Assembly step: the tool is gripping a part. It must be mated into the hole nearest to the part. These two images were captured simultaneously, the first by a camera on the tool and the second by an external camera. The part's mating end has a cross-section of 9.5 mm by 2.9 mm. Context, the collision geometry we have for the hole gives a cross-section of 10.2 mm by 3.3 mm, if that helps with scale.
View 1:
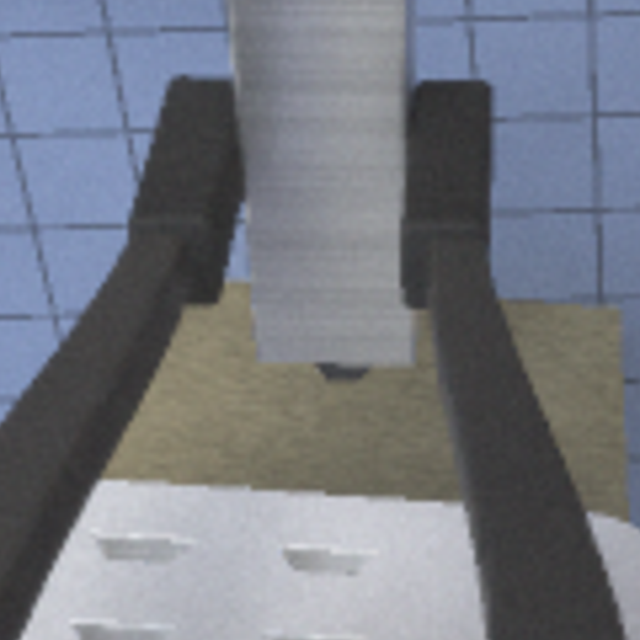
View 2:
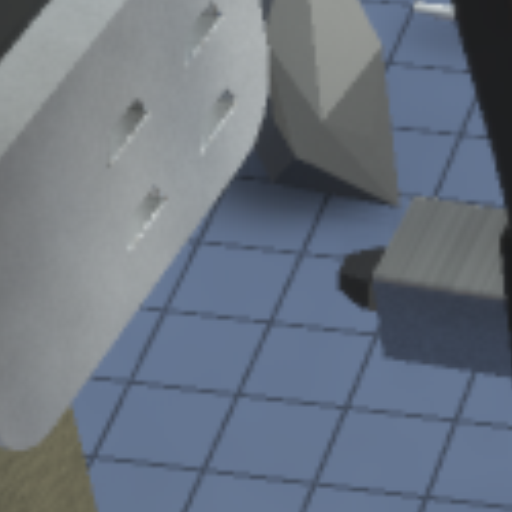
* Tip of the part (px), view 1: [343, 375]
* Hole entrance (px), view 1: [326, 560]
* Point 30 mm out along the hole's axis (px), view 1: [334, 345]
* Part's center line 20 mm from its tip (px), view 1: [335, 214]
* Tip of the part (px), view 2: [343, 268]
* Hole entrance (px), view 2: [145, 214]
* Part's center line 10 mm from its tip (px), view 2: [426, 281]
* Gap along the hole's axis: 25 mm
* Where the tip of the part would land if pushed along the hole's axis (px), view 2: [143, 226]
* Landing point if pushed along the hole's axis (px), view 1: [335, 553]
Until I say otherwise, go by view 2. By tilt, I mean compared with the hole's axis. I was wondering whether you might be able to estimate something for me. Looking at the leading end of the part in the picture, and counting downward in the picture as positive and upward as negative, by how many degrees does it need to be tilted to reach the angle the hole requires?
-2.8°
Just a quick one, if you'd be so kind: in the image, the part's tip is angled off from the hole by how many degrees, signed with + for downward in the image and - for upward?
+2.8°
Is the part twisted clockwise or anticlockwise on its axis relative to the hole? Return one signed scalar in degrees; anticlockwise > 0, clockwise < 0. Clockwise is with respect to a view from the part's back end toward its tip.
0.0
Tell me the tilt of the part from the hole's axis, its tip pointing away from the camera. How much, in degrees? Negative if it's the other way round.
-3.0
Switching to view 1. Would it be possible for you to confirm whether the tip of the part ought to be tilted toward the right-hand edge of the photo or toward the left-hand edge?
It ought to be tilted toward the left-hand edge.
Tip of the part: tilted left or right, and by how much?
Right by 4.1°
